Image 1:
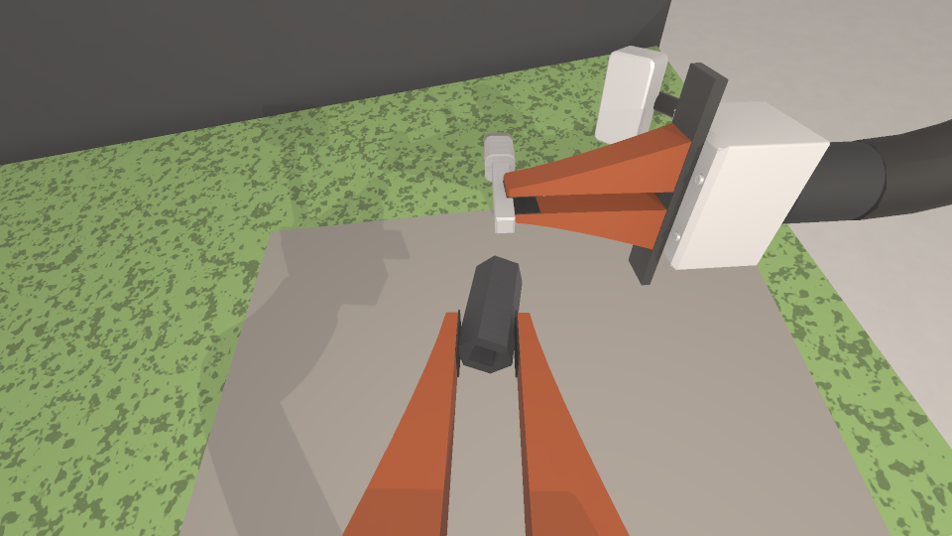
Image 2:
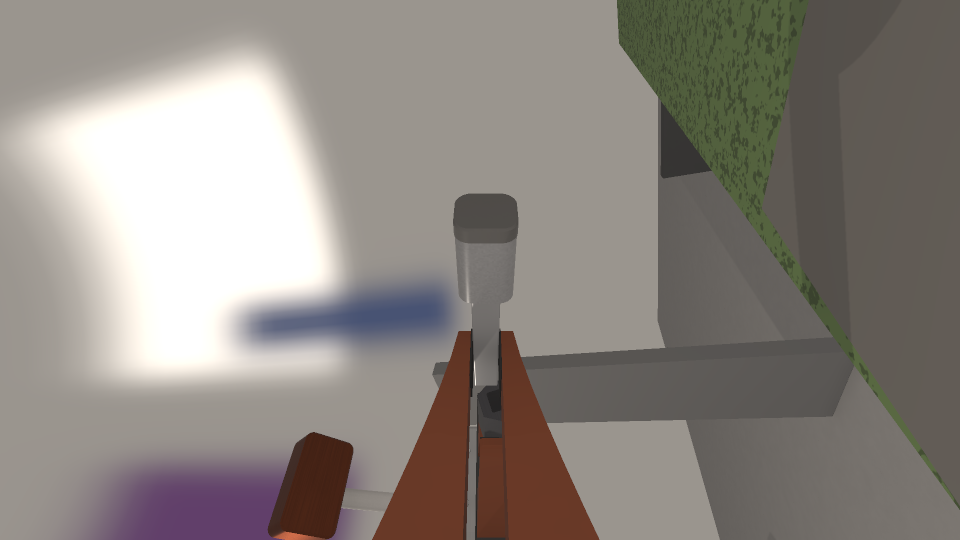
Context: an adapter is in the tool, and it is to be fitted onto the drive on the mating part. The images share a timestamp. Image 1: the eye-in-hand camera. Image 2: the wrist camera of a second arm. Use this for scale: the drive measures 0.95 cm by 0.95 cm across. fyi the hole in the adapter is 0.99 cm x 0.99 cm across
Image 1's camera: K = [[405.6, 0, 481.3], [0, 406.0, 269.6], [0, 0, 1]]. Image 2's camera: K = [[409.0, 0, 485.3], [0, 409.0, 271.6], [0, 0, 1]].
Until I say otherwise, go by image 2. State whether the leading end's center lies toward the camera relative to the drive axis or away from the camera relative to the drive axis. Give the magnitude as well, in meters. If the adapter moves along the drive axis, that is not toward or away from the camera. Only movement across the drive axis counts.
Away, 0.0038 m
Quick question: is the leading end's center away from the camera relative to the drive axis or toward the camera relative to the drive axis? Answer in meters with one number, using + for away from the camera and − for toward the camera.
0.0038
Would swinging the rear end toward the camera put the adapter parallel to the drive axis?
Yes
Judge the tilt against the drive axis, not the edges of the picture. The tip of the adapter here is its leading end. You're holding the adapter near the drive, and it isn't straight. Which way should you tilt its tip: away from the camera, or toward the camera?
away
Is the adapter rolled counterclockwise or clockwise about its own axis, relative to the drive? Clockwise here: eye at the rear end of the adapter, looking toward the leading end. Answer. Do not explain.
Clockwise
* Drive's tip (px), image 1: (505, 226)
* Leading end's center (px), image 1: (499, 273)
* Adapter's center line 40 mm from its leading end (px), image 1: (485, 347)
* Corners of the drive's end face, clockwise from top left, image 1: (496, 220), (513, 219), (512, 233), (496, 233)
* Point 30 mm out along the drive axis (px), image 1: (508, 269)
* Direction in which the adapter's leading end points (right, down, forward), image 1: [0.16, -0.67, 0.72]
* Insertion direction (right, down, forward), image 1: [-0.01, -0.67, 0.74]
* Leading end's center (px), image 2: (499, 399)
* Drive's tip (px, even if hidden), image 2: (485, 377)
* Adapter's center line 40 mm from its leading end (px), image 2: (497, 424)
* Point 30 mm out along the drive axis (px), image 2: (485, 411)
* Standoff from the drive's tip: 0.0258 m
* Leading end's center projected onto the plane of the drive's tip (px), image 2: (500, 369)
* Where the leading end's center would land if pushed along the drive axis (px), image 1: (497, 237)
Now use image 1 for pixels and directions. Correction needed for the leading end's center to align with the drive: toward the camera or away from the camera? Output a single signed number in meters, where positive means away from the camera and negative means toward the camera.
-0.0060
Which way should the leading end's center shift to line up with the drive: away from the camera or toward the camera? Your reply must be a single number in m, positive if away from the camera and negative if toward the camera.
-0.0060
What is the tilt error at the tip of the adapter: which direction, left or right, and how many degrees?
Right, 10°
